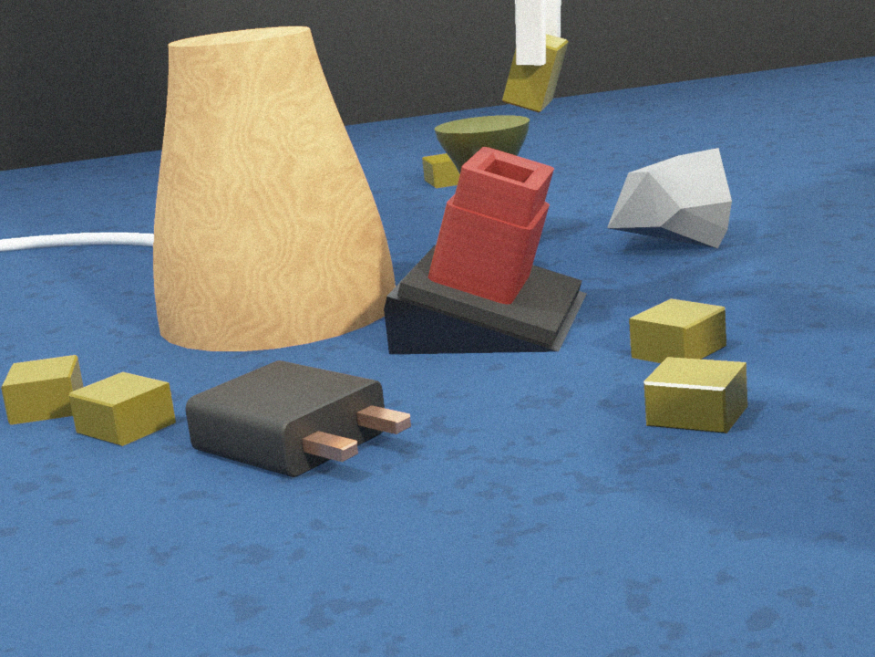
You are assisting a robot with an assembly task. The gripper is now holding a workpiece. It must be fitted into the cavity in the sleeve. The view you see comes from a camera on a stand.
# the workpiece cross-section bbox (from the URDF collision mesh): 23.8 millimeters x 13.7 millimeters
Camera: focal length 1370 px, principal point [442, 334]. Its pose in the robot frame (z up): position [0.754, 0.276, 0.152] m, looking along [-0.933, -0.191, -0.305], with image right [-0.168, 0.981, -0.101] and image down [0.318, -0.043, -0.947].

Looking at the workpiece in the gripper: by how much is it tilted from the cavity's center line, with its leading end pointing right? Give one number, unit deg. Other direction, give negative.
0
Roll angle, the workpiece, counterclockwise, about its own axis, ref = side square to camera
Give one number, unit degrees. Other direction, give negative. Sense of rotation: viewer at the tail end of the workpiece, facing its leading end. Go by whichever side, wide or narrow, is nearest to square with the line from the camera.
-8
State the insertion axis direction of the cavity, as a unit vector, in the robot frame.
[-0.02, -0.34, -0.94]
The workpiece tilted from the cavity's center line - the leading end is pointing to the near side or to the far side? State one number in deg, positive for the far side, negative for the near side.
0
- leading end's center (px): [527, 101]
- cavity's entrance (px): [509, 167]
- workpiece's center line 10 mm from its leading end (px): [534, 74]
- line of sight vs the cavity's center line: 75°
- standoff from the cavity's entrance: 24.1 mm
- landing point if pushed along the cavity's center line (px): [509, 167]
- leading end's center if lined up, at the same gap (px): [527, 101]
